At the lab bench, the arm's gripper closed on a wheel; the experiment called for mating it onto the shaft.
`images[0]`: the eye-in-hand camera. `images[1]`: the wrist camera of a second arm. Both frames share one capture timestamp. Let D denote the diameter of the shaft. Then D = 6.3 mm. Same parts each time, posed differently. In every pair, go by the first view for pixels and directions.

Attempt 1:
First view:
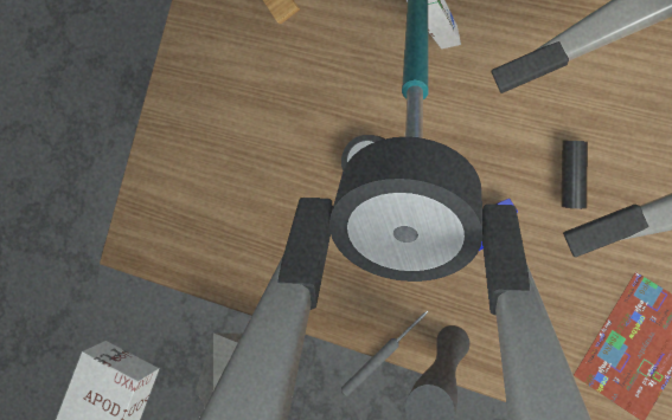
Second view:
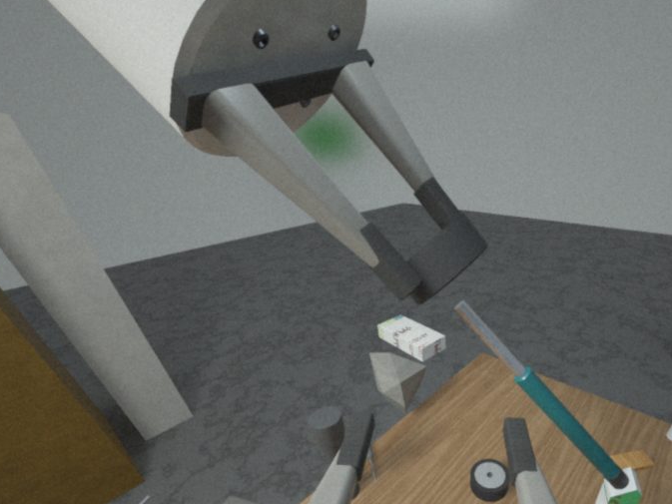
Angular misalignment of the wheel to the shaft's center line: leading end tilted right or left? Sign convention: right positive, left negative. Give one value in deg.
4
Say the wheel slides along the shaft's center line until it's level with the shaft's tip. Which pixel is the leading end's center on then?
[412, 159]
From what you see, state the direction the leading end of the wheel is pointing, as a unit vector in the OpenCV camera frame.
[0.07, -0.59, 0.81]

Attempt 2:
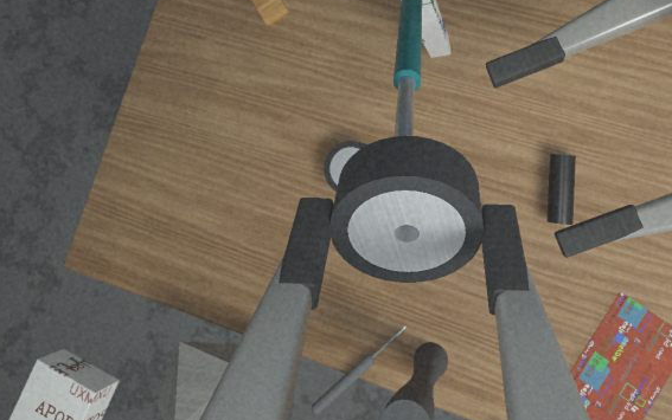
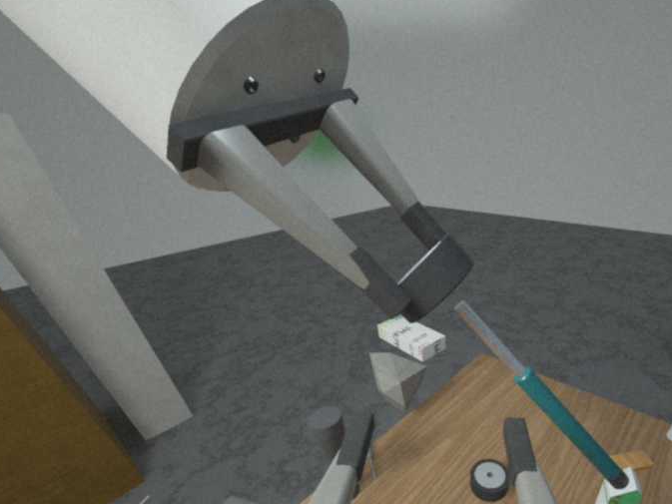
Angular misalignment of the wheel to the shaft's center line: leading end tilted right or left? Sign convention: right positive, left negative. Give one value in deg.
0
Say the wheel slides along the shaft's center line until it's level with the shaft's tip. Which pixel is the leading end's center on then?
[409, 167]
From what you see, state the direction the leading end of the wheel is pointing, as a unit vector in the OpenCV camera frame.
[0.00, -0.56, 0.83]

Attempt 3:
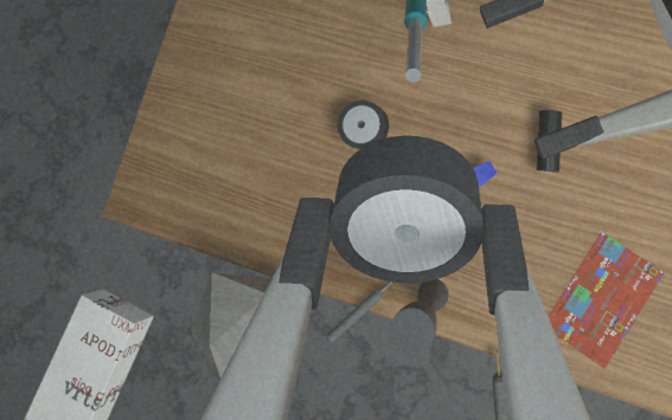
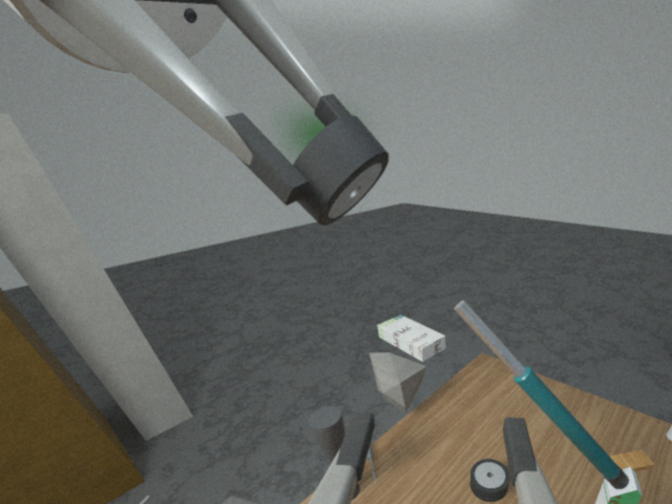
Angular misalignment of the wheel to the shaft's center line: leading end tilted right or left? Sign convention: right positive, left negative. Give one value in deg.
0
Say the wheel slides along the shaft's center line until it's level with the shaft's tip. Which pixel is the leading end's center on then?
[413, 75]
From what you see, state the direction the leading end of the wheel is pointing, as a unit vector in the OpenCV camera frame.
[0.00, -0.55, 0.84]
